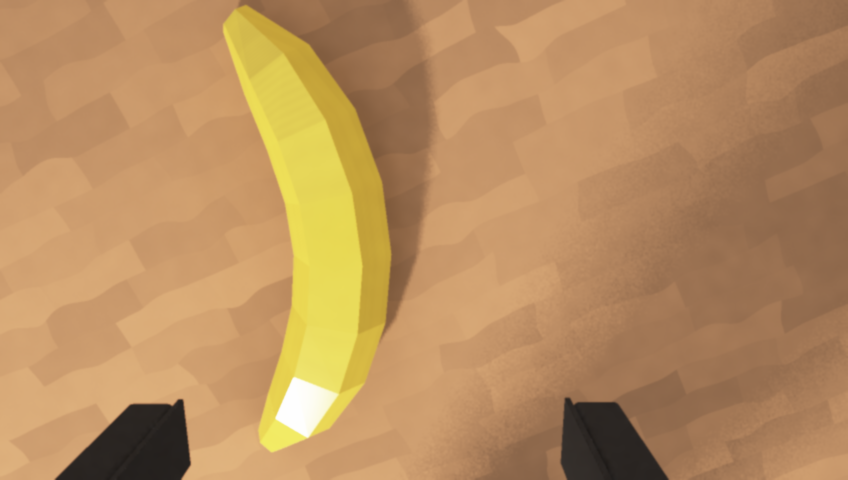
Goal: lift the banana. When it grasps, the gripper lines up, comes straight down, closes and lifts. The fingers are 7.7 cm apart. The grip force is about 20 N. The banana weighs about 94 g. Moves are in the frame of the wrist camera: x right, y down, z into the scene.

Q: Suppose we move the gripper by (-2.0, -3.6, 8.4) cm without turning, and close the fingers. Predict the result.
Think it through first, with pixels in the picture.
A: Open fingertips: (234, 249) and (447, 248)
Their height above the table: 1.0 cm
Way in: clear.
The fingers overlap it by 2.0 cm from their tips.
Width at the pads: 3.4 cm
Once gripped, the pads press on it head-on.
Weight: about 94 g
Center of mass: (320, 254), 0.8 cm horizontally from the middle of where it's gripped
The pads can hold that.
Answer: It's held firmly, and lifts cleanly.
